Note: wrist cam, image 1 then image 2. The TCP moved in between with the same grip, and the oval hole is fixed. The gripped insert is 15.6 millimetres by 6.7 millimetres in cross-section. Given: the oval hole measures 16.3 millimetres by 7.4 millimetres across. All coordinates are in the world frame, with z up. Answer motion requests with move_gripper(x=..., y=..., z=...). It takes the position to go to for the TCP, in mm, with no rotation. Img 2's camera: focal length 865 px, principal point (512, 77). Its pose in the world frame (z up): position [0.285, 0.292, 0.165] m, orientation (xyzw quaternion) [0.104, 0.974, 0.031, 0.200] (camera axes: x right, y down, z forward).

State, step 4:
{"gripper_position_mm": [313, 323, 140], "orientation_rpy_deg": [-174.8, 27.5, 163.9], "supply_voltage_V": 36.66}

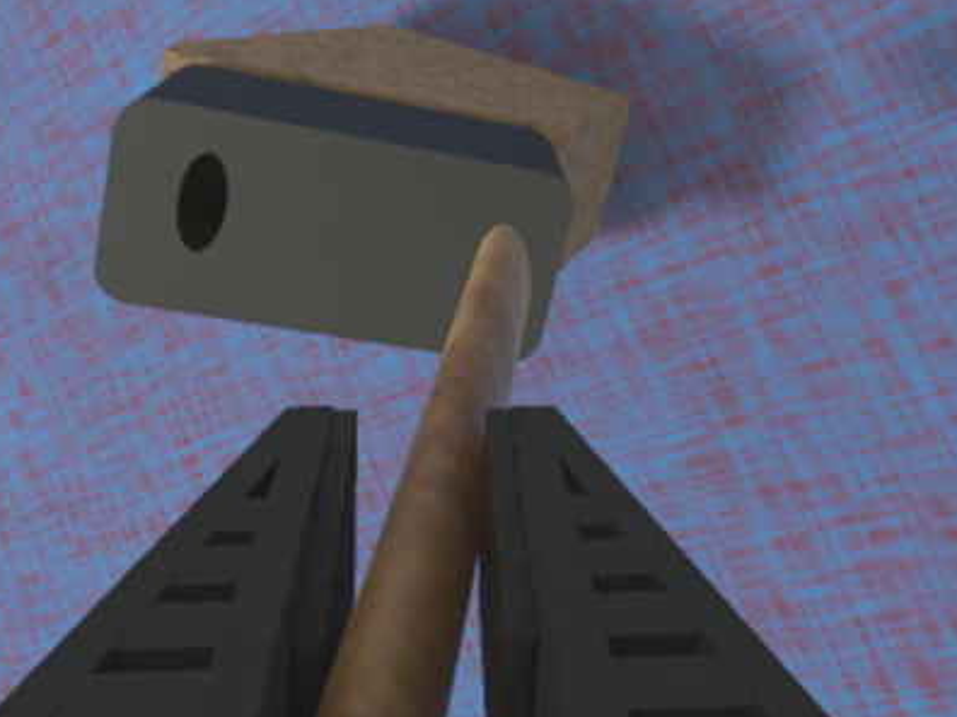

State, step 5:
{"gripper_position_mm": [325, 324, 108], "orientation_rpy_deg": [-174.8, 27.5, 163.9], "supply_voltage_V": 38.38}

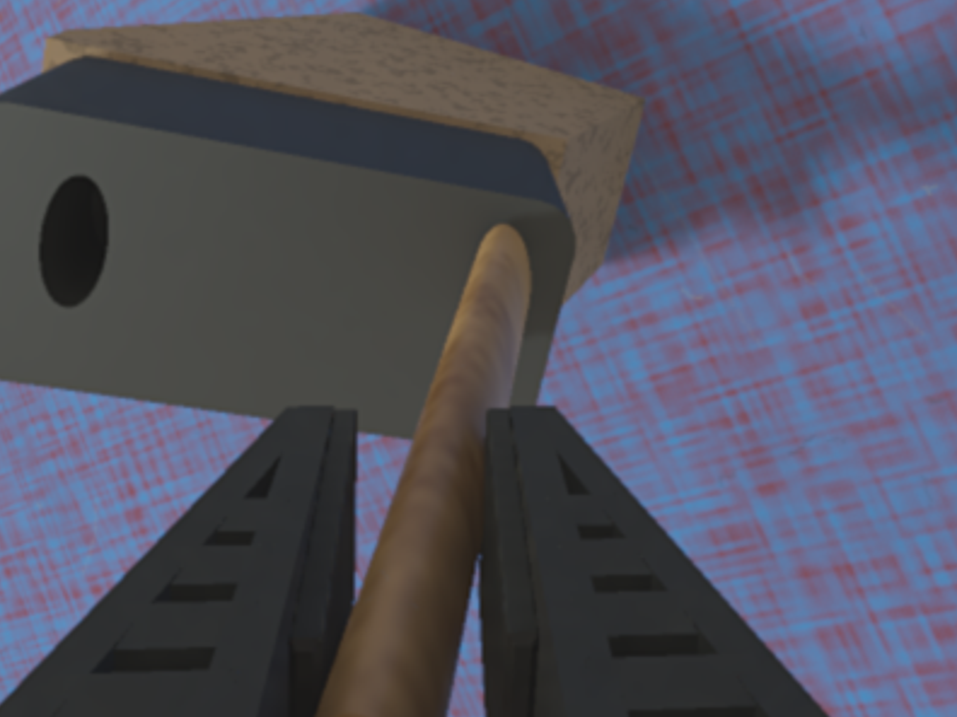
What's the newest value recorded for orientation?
[-174.8, 27.5, 163.9]
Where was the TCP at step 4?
[313, 323, 140]
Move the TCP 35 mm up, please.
move_gripper(x=325, y=324, z=143)
